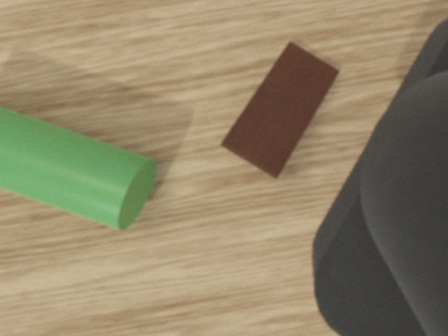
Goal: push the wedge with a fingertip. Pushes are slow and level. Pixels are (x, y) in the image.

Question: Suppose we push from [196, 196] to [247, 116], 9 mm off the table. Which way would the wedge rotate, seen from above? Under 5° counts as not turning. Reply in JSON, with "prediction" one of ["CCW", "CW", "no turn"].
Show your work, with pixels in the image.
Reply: In the image, it goes mostly up.
The center of mass is at [275, 119].
The push's line passes left of the center of mass.
Pushing up, left of the center of mass, turns it clockwise.
Answer: {"prediction": "CW"}
